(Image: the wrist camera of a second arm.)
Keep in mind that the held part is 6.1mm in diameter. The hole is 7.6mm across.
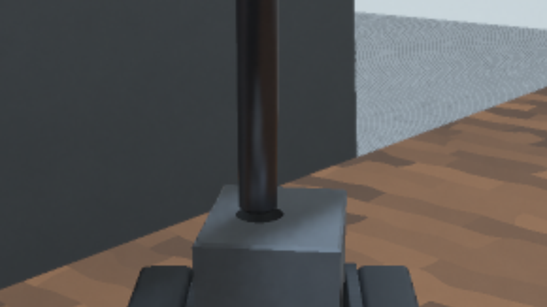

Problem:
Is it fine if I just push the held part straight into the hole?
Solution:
Not yet. Shift the held part 1 mm to the far side. Then push it straight in.
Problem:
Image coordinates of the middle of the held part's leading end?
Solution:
(257, 208)
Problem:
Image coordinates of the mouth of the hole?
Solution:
(259, 214)
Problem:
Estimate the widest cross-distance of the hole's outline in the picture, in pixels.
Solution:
48 px
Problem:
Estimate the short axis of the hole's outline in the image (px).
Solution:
17 px
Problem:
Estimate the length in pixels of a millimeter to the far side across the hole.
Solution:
2.3
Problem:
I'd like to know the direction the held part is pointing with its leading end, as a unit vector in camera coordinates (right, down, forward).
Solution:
[-0.04, 0.92, 0.39]
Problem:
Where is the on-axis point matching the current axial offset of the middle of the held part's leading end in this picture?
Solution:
(259, 207)
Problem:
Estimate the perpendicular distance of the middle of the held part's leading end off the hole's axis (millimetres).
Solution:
1 mm
